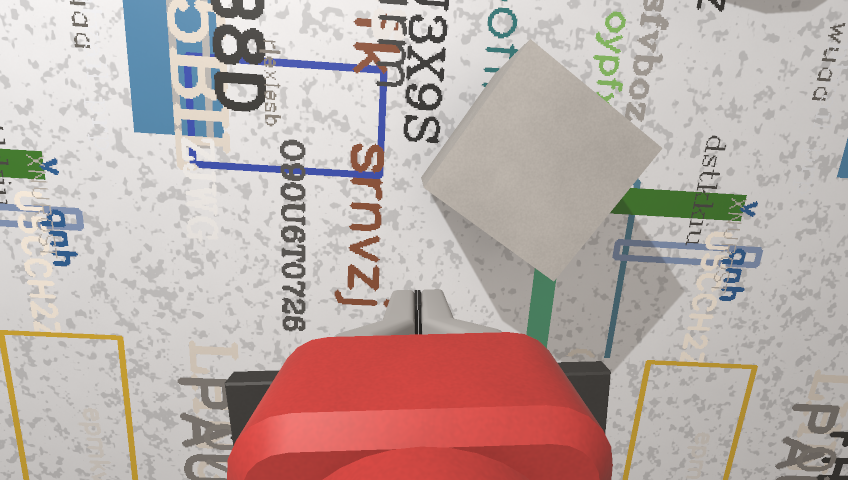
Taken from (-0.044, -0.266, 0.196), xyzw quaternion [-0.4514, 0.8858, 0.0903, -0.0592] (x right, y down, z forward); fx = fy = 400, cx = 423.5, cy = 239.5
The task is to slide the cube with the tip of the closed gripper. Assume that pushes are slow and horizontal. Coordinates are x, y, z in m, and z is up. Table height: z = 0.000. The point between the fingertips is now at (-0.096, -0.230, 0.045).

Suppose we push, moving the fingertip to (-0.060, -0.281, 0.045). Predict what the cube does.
It slides, and turns clockwise by about 30° (seen from above).

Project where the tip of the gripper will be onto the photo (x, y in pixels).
(470, 166)

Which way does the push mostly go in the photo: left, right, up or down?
up
